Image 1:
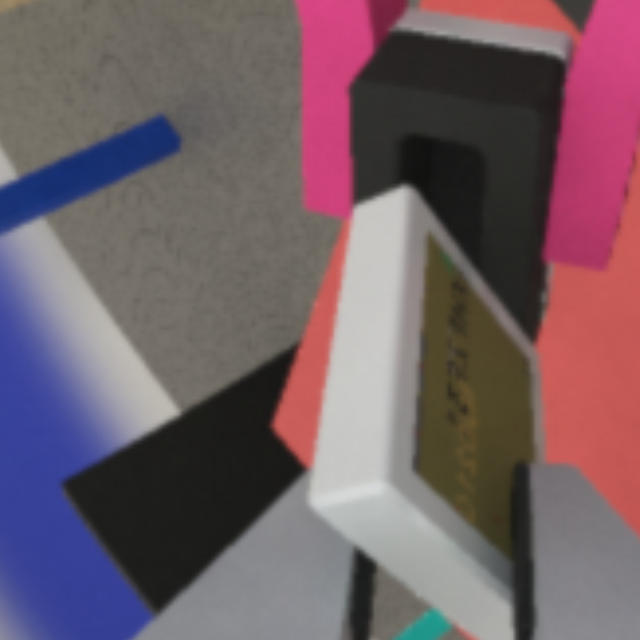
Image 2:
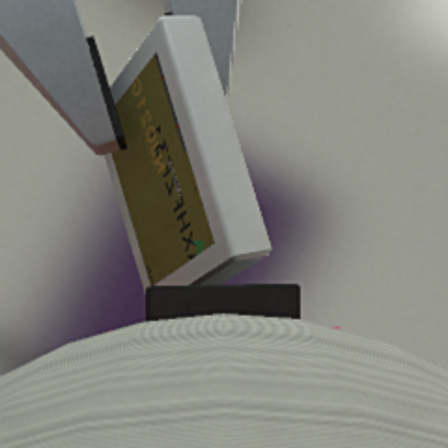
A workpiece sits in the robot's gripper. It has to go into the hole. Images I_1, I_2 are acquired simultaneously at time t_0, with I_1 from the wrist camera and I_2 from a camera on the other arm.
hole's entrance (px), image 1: (438, 258)
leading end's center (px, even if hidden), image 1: (452, 285)
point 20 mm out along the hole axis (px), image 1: (392, 350)
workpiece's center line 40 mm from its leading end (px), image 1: (445, 517)
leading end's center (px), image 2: (207, 286)
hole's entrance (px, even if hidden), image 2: (222, 304)
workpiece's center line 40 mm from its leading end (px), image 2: (152, 106)
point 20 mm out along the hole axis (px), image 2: (221, 208)
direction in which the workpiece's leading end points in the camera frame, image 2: [0.29, 0.96, -0.06]
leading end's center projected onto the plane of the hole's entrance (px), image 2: (207, 305)
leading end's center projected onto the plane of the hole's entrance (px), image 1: (459, 268)

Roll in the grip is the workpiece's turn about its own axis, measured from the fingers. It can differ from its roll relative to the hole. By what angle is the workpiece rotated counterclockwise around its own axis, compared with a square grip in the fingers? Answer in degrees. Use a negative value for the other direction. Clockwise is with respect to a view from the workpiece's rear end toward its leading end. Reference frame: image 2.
30.1

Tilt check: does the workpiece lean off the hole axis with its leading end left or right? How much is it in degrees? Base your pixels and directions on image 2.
right, 15.9°

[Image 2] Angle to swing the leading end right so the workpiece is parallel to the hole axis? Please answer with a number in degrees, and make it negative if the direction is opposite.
-15.9

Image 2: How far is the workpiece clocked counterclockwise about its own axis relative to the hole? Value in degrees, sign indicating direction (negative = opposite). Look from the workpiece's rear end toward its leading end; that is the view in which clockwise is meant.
30.1

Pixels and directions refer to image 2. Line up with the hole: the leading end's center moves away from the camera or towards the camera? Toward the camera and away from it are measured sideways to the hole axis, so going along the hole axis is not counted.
towards

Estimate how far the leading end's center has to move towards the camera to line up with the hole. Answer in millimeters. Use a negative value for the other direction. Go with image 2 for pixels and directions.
1.2

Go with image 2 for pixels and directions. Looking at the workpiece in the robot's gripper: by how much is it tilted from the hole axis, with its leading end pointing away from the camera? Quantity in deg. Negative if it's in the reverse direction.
-1.4

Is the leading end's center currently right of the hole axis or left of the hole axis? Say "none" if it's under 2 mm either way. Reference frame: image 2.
left

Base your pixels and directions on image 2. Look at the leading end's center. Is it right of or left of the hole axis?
left
